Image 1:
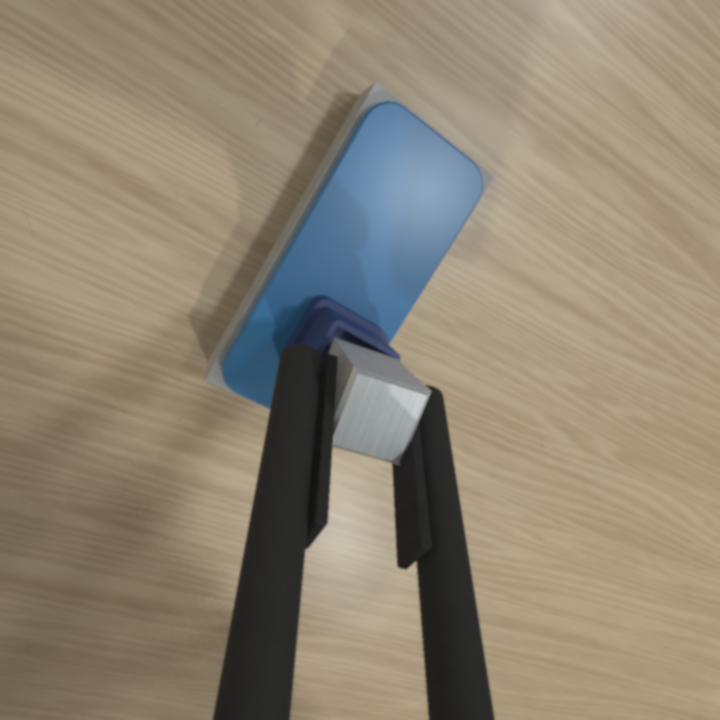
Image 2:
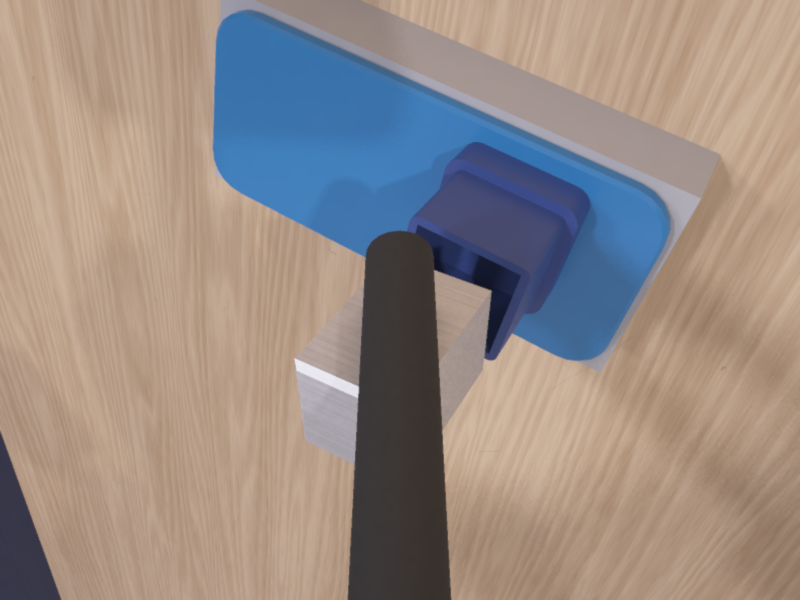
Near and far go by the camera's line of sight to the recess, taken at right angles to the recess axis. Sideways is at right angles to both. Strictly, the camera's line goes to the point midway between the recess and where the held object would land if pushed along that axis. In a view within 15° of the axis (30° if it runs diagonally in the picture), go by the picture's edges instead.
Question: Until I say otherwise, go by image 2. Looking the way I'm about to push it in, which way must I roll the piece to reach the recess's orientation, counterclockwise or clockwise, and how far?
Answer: Clockwise, 11°.
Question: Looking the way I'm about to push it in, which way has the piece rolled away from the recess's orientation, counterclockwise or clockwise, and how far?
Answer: Counterclockwise, 11°.
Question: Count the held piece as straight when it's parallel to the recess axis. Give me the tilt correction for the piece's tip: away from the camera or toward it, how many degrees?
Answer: Away from the camera, 4°
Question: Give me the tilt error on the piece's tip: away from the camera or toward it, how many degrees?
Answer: Toward the camera, 4°
